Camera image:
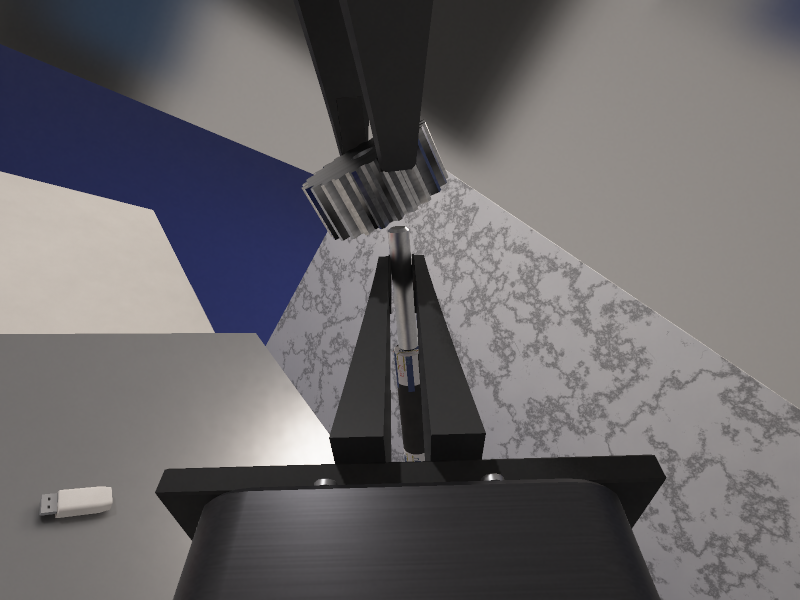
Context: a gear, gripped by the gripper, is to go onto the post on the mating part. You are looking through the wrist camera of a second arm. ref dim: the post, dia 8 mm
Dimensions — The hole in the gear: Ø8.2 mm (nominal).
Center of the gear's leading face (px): [387, 204]
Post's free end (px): [398, 227]
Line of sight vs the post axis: 78.0°
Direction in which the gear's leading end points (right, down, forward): [0.44, 0.78, 0.45]
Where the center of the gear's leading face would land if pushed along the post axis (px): [390, 229]
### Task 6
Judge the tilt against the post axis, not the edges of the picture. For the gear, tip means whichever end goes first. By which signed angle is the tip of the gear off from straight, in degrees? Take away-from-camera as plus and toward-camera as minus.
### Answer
+7.6°
